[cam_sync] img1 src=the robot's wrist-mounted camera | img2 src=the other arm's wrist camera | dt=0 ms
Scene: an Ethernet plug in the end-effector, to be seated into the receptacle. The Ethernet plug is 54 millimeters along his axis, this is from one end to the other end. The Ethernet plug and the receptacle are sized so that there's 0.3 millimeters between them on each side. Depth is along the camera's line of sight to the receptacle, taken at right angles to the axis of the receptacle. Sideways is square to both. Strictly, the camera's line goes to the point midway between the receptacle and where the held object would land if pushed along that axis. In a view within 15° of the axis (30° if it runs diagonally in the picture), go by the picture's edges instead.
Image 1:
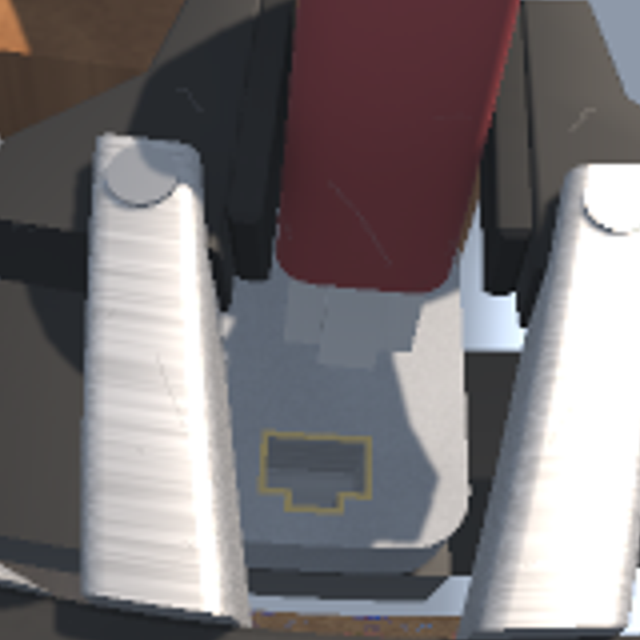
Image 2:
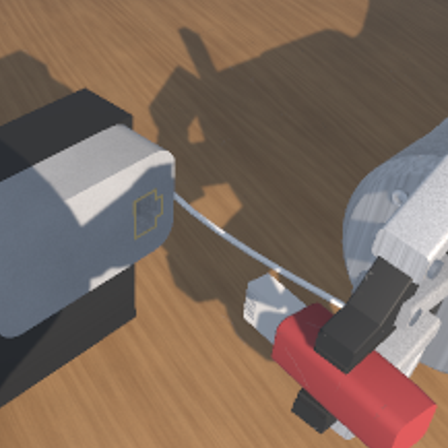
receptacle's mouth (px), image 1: [316, 465]
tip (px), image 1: [348, 320]
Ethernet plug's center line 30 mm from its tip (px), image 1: [385, 103]
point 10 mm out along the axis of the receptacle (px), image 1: [321, 442]
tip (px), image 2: [255, 294]
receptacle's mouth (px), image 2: [145, 214]
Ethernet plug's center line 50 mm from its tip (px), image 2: [399, 422]
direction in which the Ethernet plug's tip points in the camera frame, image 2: [-0.63, -0.52, 0.57]
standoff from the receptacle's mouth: 42.2 mm
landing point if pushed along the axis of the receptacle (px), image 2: [139, 217]
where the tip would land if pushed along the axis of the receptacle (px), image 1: [317, 450]
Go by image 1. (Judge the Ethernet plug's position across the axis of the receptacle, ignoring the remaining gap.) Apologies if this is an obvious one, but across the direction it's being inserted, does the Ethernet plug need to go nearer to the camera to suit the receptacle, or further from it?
nearer
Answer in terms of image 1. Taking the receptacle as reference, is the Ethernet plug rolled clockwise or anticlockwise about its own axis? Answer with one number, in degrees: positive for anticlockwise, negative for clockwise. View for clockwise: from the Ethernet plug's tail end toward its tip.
-3
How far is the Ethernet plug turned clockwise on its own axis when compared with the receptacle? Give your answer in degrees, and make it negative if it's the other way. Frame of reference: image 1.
3
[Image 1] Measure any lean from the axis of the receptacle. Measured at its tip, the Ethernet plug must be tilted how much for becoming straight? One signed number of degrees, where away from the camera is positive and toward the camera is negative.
+9°
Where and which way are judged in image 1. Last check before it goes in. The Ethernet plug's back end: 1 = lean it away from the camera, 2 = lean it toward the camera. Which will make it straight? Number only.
2
